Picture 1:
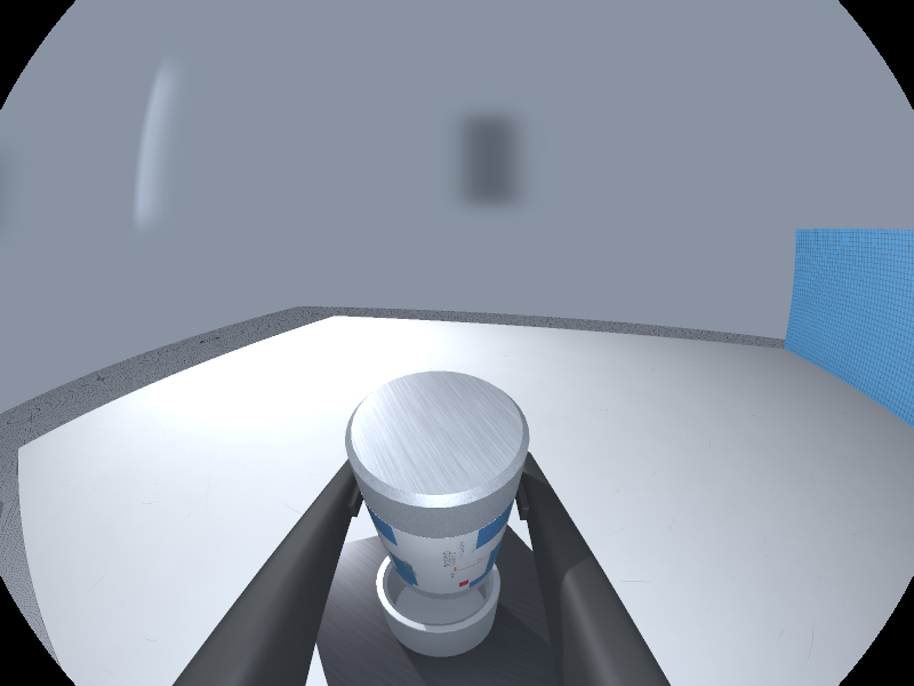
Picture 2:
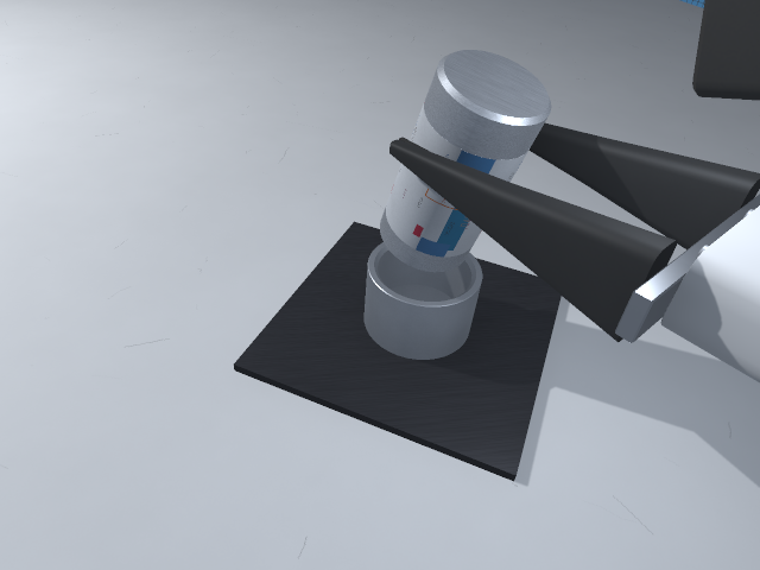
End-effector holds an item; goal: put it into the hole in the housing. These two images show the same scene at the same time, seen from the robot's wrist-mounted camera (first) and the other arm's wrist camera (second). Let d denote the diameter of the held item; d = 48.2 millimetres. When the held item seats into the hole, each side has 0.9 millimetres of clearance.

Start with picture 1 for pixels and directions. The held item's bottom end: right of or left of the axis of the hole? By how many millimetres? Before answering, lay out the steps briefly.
Leading end at (443, 554), hole at (437, 579)
Gap along the axis ≈ 13.8 mm
Pushed straight in, it lands at (444, 569)
Its miss has a component of 7.0 px right
Scale that way ≈ 2.04 px/mm
Offset = 7.0 / 2.04 = 3.4 mm
Final answer: Right, 3.4 mm

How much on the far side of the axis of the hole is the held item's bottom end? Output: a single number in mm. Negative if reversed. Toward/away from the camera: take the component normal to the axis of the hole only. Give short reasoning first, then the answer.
Picture 1: leading end at (443, 554), hole at (437, 579)
Picture 2: leading end at (423, 238), hole at (425, 267)
Let g be the gap along the axis, d the offset away from picture 1's camera, and s the offset to the right in picture 1
s ≈ 3.4 mm
In picture 1 it looks 12.6 mm out along the axis: 0.53 g + 0.85 d - 0.02 s = 12.6
In picture 2 it looks 14.8 mm out along the axis: 0.79 g + 0.35 d + 0.5 s = 14.8
Solving: g = 13.8 mm, d = 6.3 mm
Final answer: 6.3

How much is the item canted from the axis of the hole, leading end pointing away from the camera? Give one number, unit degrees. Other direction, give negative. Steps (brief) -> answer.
If it were straight, the item would be seen about 36° from end-on
It's seen about 21° from end-on
Its top leans 36 - 21 = 15° towards the camera, so its leading end points away from the camera
Final answer: 15
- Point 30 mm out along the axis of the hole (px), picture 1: (435, 544)
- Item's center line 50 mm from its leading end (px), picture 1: (440, 504)
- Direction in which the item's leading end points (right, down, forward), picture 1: [-0.01, 0.86, 0.52]
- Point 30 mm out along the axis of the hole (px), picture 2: (432, 219)
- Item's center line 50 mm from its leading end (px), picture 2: (458, 164)
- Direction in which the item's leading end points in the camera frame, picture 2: [-0.25, 0.60, 0.76]
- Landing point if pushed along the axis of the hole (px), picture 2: (420, 259)

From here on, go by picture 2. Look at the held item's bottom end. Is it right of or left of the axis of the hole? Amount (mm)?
Left, 3.2 mm

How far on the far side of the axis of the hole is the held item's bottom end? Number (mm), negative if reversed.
6.4

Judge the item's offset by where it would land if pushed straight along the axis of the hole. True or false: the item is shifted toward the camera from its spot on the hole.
False
